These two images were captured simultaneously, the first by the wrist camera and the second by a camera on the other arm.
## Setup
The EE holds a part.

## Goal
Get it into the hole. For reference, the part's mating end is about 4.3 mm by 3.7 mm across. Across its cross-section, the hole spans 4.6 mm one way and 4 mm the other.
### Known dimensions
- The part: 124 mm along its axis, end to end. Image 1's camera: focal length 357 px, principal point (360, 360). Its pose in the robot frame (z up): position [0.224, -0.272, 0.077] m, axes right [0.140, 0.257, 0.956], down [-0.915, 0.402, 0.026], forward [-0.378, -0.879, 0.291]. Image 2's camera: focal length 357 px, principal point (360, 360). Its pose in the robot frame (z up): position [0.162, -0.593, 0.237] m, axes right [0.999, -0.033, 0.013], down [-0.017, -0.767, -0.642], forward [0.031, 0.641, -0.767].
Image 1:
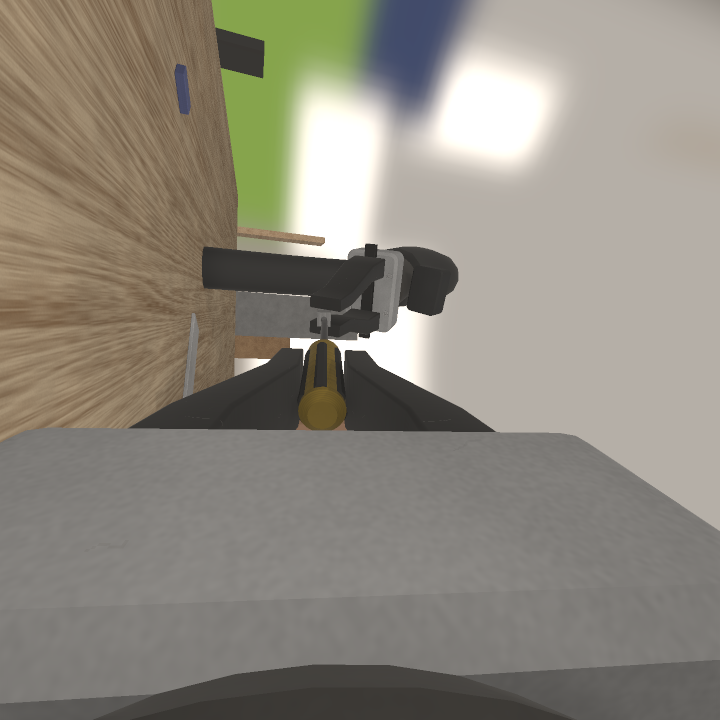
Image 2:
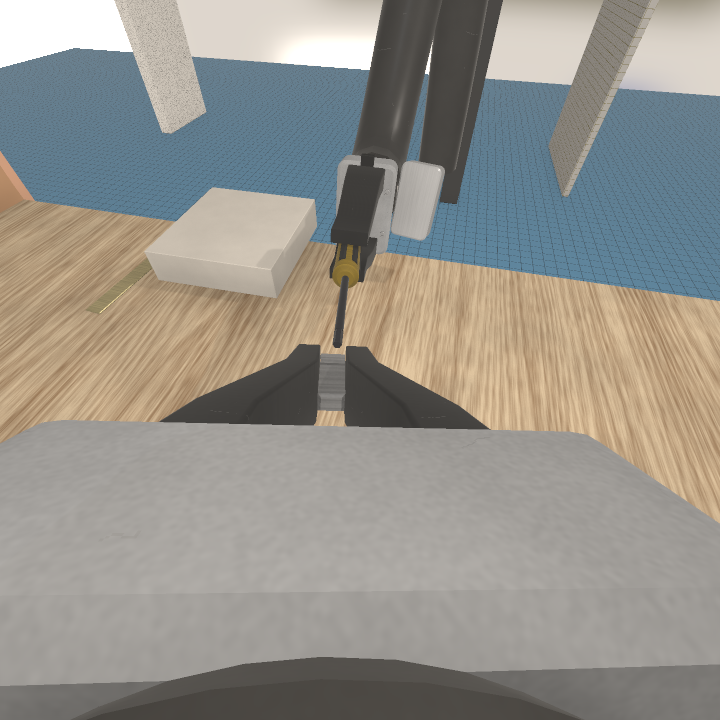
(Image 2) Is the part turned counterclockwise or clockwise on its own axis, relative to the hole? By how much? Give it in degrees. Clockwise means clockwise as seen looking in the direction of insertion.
Can't tell exactly from this view: somewhere between 7 degrees clockwise and 23 degrees counterclockwise. I'd look again from closer, or from another side.
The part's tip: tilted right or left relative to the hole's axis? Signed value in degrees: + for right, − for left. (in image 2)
-3
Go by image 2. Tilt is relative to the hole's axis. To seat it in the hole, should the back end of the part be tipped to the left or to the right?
left
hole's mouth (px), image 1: (323, 319)
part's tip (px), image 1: (324, 322)
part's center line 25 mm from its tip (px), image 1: (324, 332)
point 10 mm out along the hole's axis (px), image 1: (323, 324)
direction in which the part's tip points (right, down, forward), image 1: [-0.09, -0.33, 0.94]
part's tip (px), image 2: (337, 345)
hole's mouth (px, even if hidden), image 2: (332, 361)
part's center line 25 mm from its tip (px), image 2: (340, 314)
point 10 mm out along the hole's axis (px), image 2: (333, 347)
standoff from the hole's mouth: 11 mm
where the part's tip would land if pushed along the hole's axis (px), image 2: (336, 361)
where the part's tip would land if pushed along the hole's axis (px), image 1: (324, 317)
